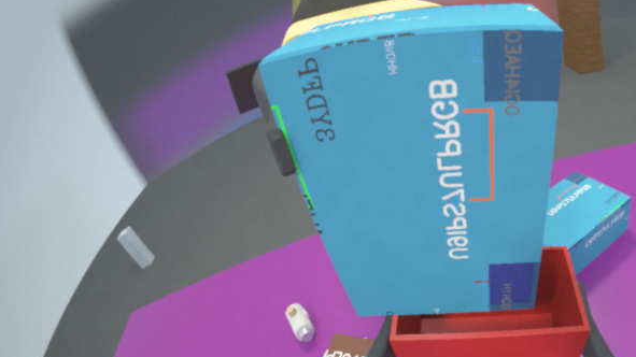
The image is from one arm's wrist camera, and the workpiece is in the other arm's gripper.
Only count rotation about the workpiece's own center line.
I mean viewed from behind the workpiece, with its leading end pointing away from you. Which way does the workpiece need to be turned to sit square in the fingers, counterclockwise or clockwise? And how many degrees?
Counterclockwise, 22°
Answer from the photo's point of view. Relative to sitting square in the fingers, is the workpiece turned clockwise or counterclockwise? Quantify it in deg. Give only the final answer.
Clockwise, 22°
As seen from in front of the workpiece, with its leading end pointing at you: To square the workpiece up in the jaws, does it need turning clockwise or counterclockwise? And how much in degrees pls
Clockwise, 22°
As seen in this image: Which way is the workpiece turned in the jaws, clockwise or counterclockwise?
Clockwise
